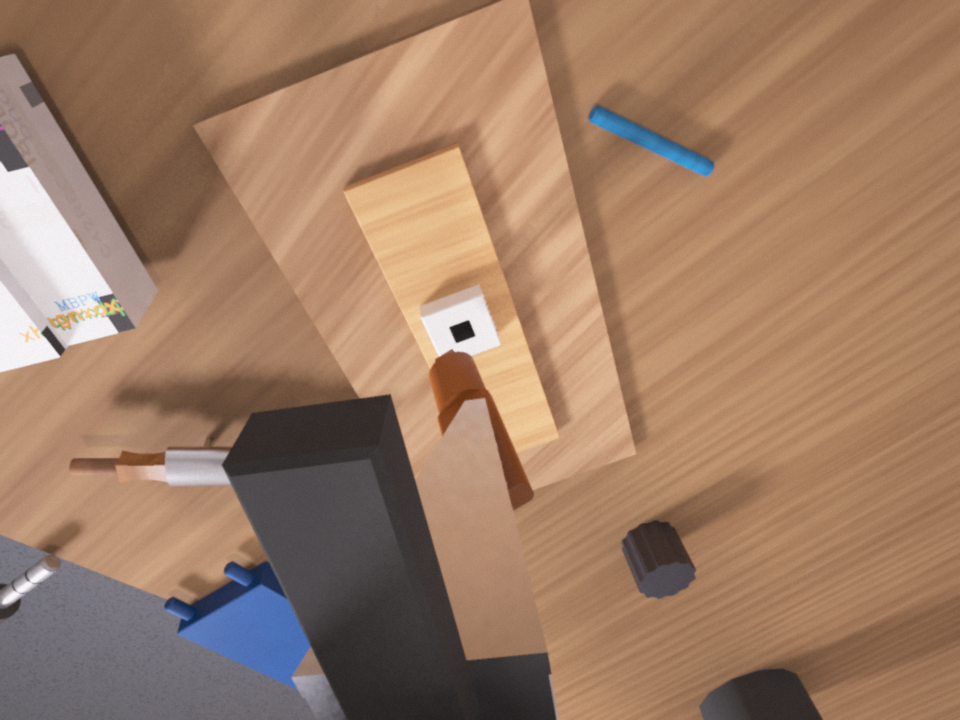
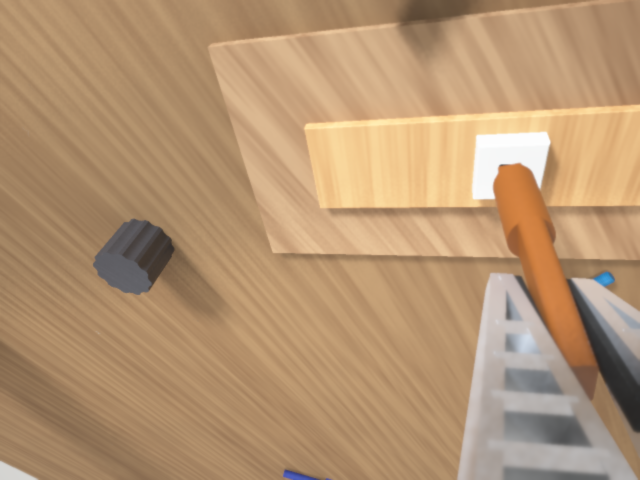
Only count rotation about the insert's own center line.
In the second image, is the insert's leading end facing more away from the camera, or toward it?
Away
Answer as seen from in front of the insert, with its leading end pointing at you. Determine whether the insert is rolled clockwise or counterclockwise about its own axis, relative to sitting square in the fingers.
Clockwise
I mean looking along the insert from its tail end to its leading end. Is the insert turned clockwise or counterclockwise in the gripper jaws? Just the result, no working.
Counterclockwise
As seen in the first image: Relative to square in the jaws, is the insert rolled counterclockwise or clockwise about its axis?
Counterclockwise
